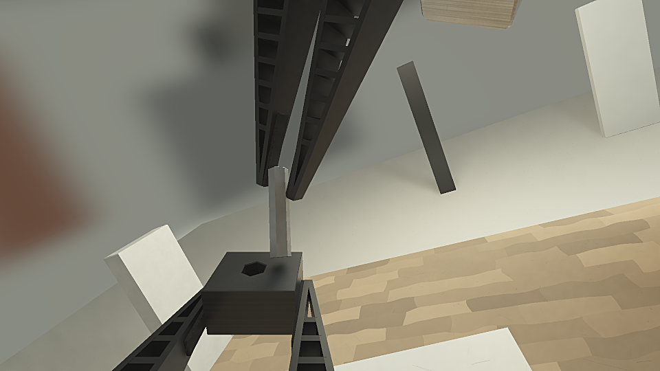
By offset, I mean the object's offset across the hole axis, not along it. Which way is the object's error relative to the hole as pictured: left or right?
Right
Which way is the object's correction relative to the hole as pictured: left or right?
Left
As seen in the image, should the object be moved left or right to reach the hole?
Left
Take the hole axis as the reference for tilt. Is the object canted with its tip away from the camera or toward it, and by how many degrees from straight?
Tip toward the camera, 31°
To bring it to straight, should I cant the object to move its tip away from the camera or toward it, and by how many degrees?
Tip away from the camera, 31°
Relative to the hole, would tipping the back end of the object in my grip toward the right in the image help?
No
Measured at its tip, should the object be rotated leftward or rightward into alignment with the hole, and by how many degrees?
Rightward, 3°
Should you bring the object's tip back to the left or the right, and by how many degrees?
The right, 3°
